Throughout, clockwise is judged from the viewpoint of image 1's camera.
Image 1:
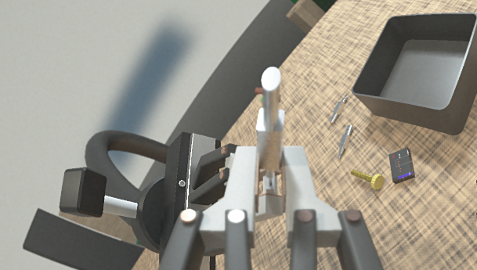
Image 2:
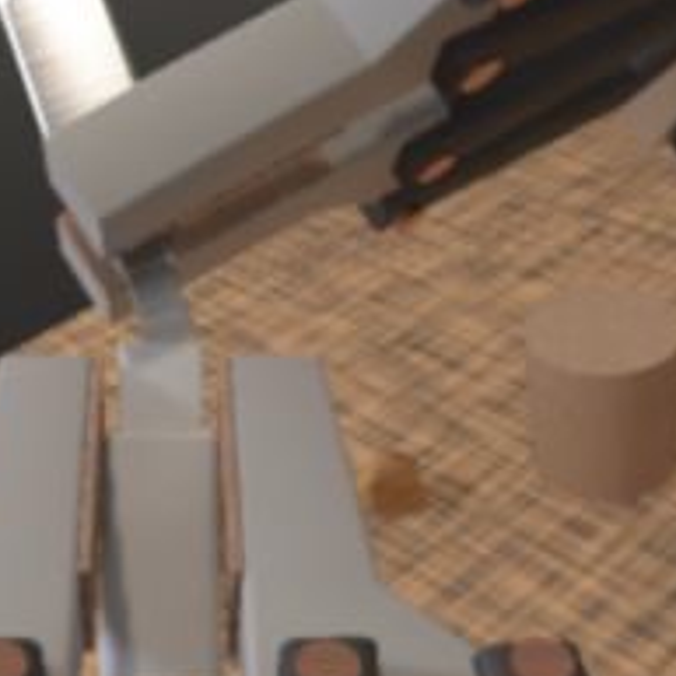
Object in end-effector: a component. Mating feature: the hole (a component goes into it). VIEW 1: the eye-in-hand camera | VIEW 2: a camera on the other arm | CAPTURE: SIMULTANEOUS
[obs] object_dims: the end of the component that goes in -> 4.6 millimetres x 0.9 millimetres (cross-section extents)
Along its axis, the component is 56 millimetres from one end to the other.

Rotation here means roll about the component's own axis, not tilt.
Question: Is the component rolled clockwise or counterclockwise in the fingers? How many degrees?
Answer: 6° clockwise
